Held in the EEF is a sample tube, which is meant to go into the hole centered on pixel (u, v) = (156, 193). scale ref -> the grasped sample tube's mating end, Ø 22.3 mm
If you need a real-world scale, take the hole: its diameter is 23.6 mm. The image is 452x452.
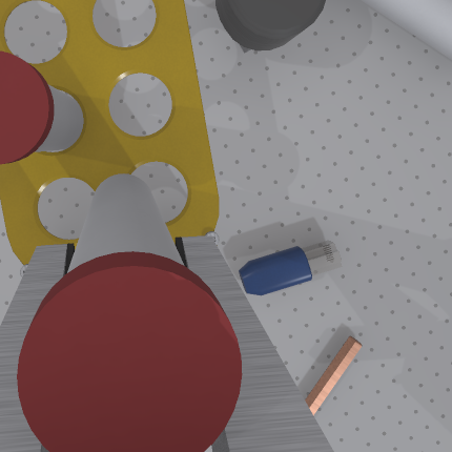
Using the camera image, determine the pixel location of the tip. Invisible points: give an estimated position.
(123, 203)

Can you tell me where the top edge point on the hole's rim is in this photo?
(156, 161)

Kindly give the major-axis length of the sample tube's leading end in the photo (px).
55

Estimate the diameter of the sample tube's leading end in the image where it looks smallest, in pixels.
53

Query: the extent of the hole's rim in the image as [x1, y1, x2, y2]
[124, 161, 187, 224]

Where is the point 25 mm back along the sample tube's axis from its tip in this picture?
(123, 218)

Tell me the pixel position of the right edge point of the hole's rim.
(188, 193)

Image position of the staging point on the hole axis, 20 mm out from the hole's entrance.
(156, 200)

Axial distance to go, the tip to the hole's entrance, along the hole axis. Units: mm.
Hard to tell from nearly end-on: probably 0 to 10 mm. A side view would help.

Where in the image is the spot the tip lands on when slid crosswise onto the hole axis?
(156, 194)

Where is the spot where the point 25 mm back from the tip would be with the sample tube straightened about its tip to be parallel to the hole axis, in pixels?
(117, 214)

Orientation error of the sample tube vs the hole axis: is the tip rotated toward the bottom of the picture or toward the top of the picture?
up

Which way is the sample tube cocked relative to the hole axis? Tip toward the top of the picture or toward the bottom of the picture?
up

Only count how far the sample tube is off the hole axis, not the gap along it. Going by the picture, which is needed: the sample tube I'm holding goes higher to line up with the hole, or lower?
higher

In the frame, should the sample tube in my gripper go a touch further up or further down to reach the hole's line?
up

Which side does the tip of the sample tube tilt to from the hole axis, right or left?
left

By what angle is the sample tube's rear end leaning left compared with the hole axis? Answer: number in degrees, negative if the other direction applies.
-4
